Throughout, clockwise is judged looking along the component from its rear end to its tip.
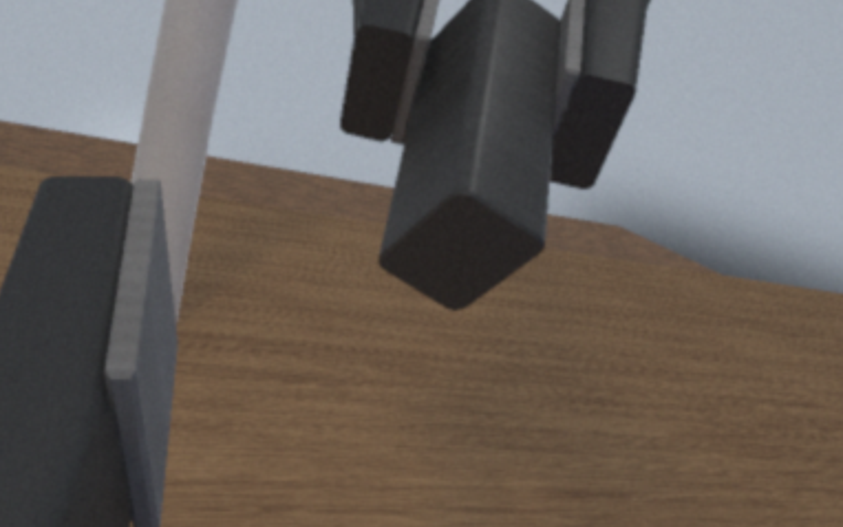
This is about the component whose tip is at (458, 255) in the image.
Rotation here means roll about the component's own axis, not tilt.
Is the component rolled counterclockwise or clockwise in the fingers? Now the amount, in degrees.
Counterclockwise, 25.4°
